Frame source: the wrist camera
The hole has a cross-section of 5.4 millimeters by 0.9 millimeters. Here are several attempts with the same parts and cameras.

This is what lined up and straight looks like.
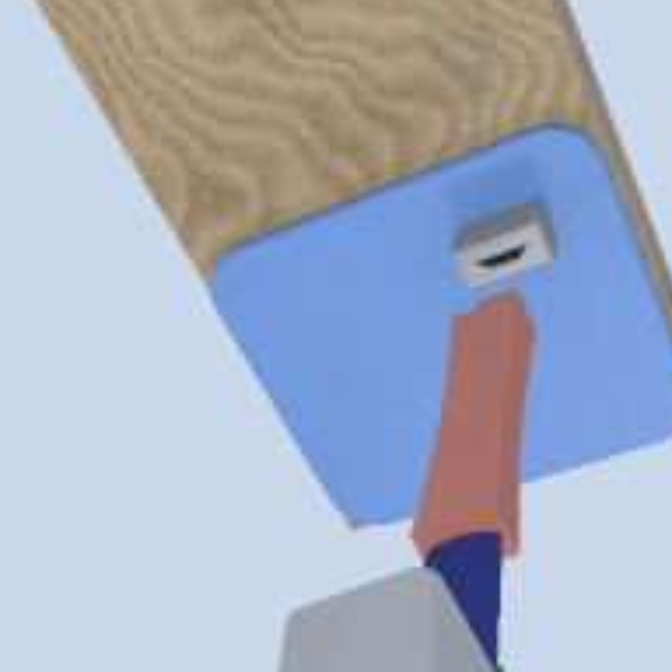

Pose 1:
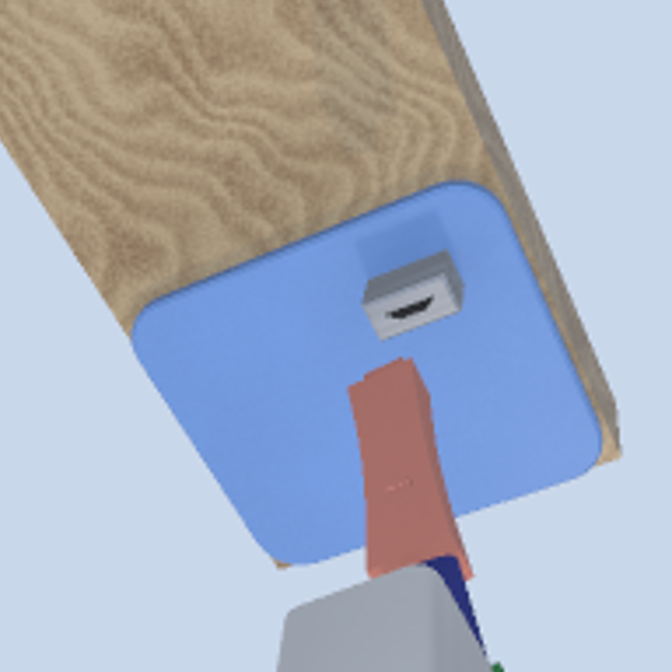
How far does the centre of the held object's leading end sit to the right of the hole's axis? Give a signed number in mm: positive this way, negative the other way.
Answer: -2

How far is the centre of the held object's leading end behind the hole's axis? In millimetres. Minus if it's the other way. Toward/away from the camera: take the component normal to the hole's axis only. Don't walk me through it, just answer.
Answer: 1

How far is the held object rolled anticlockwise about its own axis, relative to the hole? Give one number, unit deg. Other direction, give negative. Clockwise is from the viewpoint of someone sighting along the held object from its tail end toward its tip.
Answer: 0

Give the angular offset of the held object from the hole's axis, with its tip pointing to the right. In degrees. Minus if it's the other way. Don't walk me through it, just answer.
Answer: -8

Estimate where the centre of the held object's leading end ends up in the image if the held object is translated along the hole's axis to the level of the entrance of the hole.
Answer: (394, 317)

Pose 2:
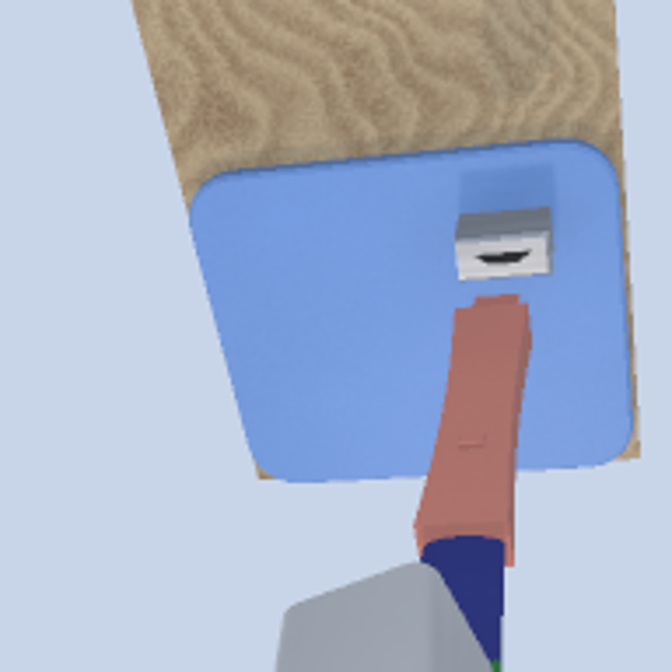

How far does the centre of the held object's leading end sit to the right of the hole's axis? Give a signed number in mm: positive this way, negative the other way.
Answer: 0

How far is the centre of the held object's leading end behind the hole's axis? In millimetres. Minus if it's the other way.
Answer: 0

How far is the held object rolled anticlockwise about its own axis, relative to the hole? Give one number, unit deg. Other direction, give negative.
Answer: 0

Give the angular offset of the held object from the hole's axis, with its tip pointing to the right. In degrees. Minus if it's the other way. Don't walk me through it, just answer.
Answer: 0

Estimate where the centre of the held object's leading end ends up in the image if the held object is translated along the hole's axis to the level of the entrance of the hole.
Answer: (502, 258)

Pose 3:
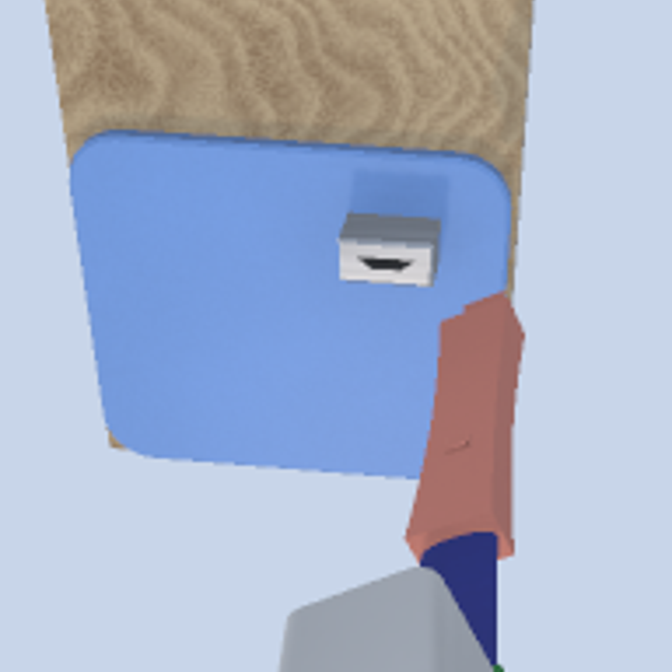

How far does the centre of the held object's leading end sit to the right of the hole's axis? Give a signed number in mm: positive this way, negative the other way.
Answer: 11

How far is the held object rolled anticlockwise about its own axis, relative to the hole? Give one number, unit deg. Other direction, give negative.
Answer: 26

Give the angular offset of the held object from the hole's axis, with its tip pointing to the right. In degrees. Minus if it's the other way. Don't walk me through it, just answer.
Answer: -1

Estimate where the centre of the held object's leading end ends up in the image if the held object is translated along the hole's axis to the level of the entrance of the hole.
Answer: (489, 274)

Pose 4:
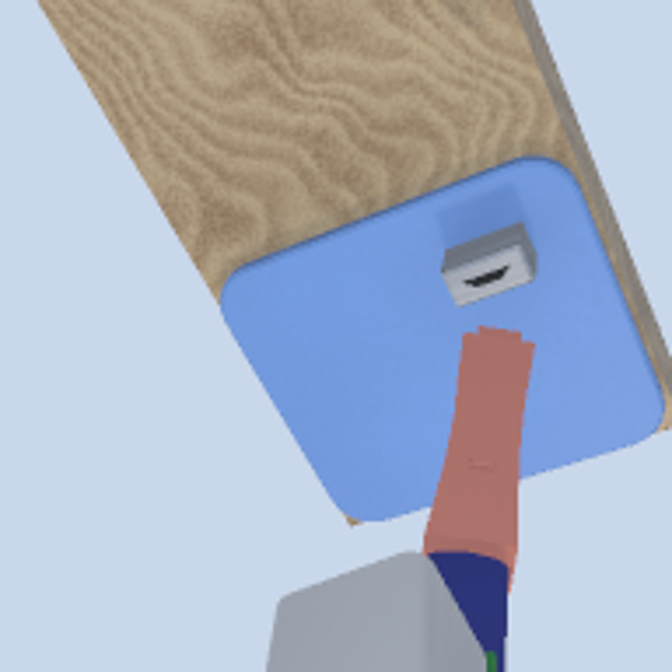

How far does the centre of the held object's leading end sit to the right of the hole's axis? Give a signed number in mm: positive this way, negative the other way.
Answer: 2

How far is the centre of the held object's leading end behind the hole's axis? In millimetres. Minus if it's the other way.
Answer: -4

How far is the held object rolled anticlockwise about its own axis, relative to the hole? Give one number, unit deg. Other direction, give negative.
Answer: -31

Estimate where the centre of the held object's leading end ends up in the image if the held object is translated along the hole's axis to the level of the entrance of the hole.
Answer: (510, 247)

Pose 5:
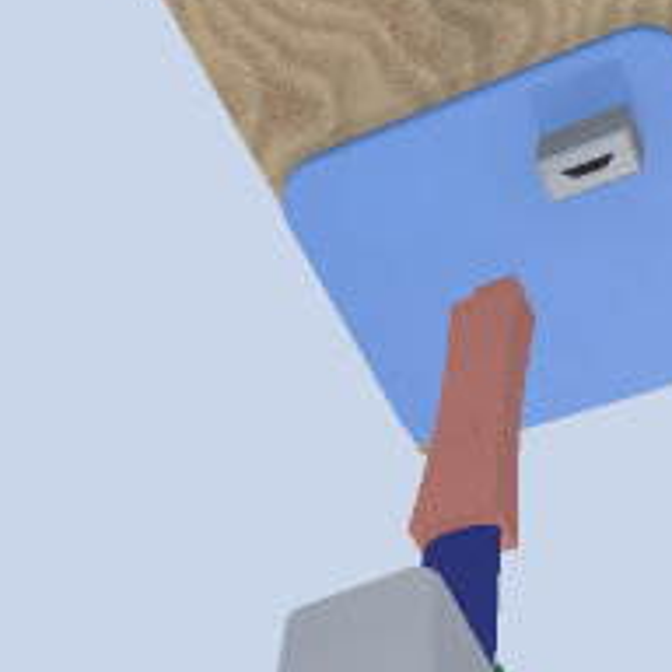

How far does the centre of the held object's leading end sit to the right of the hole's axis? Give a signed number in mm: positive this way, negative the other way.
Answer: -7

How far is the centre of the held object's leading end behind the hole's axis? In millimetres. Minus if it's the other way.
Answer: 8

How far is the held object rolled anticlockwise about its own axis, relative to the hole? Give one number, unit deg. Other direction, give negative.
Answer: -1

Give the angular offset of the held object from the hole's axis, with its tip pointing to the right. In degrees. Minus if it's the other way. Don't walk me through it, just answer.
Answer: -1

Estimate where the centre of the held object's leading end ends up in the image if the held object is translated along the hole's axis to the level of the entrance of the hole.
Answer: (506, 232)

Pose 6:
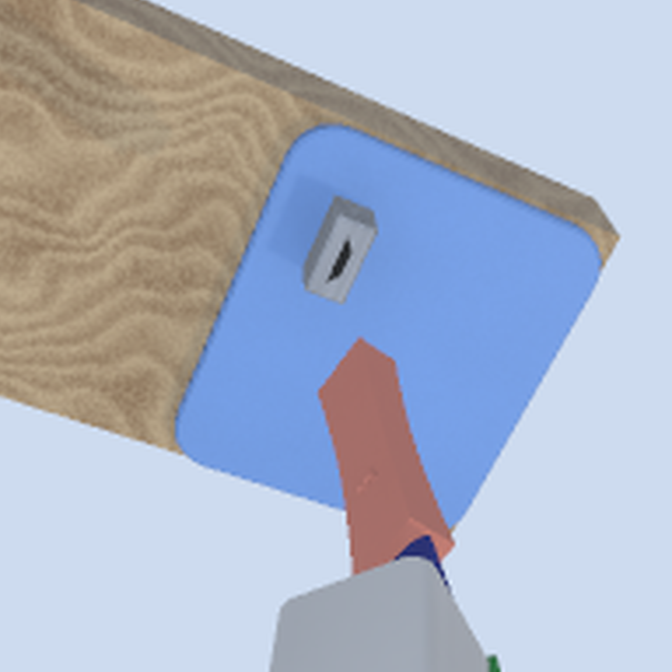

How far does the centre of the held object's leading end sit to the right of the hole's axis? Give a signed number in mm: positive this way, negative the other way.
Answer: -1

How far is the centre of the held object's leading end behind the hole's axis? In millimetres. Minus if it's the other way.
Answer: 1

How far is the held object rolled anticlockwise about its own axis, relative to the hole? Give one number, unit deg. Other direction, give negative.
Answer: -13

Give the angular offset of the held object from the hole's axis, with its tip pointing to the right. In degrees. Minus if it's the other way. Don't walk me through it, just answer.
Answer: -2

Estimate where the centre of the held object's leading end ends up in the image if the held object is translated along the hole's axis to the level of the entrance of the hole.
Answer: (336, 274)

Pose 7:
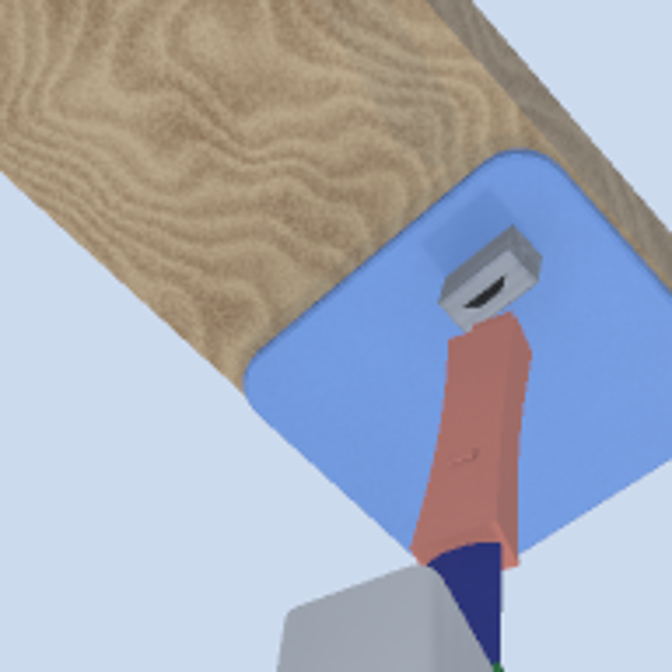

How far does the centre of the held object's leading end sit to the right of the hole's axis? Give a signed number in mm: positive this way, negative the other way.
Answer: 1

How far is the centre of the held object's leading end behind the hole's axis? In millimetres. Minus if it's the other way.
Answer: -1

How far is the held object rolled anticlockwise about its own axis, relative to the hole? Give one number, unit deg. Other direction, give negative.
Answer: -19

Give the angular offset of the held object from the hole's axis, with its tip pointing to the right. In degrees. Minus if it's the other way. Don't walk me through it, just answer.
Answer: -2

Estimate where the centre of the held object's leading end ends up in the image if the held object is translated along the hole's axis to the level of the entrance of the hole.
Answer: (499, 290)
